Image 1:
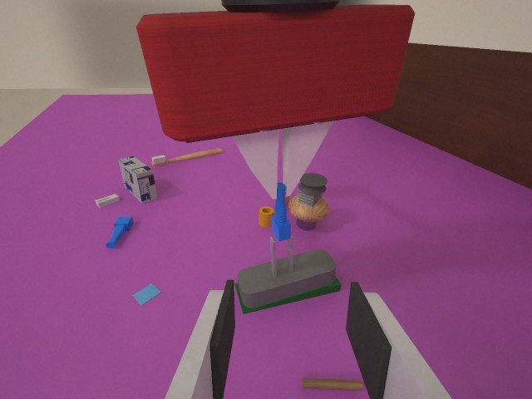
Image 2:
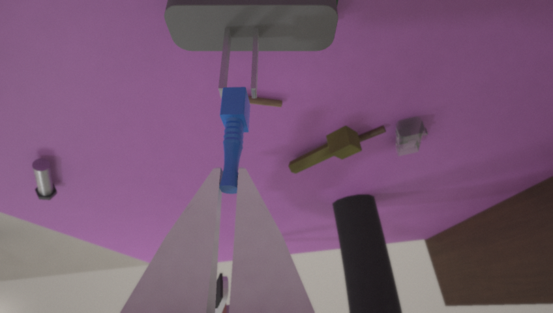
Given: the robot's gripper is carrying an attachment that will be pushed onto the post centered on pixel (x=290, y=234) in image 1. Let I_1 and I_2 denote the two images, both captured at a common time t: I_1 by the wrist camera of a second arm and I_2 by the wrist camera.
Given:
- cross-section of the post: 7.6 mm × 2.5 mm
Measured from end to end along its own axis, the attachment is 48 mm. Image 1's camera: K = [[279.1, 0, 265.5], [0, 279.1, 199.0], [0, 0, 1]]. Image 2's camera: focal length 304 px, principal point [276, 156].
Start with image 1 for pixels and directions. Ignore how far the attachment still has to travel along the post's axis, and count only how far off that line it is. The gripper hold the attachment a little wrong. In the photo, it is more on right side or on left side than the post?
Left side
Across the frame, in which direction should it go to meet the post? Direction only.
right
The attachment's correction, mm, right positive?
7.7 mm
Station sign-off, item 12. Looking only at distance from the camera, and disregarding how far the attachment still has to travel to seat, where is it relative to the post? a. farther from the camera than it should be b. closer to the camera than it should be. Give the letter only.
b
